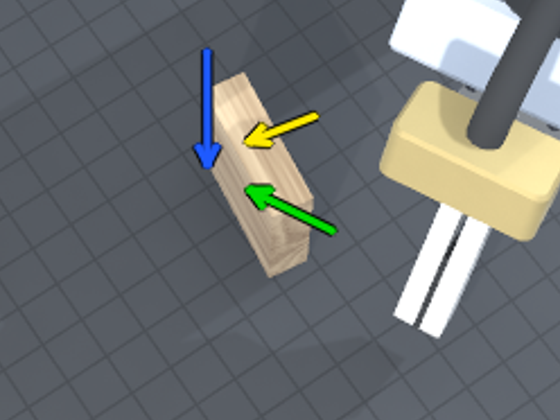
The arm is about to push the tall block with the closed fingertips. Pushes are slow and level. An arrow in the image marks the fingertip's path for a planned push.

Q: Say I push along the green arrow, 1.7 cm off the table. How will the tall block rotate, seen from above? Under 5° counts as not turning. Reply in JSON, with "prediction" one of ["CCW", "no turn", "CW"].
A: {"prediction": "CW"}
